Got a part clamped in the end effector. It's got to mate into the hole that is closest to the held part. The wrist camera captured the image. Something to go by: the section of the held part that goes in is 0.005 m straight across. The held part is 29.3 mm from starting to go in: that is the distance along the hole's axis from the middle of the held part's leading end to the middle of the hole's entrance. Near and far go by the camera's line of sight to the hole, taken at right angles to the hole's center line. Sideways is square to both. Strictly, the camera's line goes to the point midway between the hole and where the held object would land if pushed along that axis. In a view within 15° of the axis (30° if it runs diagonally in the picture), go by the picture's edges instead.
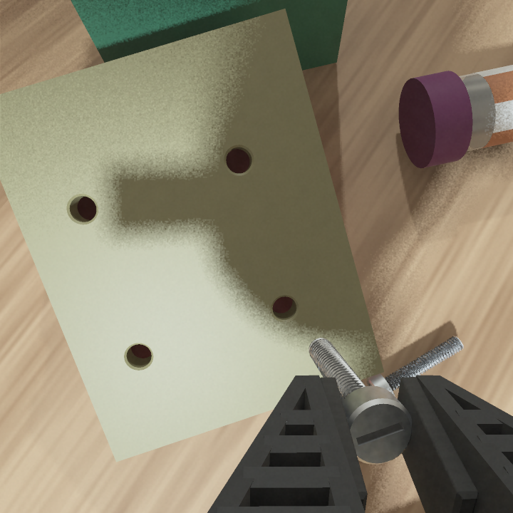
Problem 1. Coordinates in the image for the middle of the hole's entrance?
[284, 308]

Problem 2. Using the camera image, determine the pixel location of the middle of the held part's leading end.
[320, 349]

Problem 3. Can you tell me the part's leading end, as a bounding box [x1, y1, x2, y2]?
[308, 337, 331, 360]

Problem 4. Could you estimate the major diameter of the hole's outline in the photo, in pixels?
24 px

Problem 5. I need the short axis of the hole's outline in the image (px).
23 px

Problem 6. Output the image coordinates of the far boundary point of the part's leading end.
[326, 358]

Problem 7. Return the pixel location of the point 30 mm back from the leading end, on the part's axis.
[377, 429]

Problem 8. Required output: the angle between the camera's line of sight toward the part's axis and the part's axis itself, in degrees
25°

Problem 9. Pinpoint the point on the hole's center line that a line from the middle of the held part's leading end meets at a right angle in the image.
[307, 349]

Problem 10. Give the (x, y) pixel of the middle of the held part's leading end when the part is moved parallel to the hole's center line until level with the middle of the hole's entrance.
[294, 308]

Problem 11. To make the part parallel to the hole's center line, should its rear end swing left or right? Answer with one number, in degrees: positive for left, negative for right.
1

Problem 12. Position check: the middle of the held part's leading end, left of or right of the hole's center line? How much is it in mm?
right, 2.2 mm

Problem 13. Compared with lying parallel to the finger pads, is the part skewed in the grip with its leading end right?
no

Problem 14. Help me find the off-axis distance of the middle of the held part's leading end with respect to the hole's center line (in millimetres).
2.6 mm
